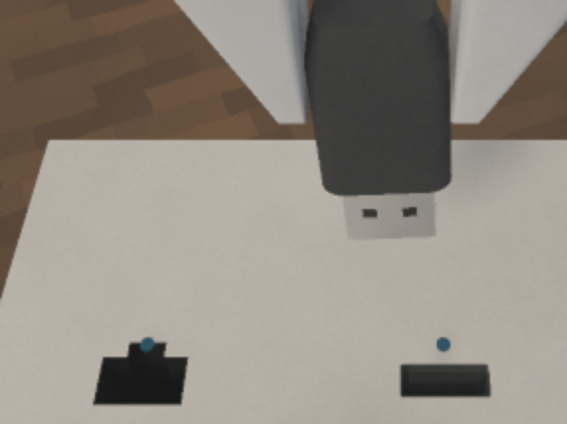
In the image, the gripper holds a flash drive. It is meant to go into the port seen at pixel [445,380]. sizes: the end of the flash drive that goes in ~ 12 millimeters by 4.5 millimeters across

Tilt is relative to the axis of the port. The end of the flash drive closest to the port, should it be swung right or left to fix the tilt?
It should be swung left.
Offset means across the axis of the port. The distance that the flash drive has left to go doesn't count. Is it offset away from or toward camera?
Away
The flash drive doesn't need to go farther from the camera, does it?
No, it doesn't.
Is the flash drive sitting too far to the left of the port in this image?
Yes
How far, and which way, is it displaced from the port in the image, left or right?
8.4 mm left
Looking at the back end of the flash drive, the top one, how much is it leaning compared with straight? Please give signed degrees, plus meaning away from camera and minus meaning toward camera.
+5°
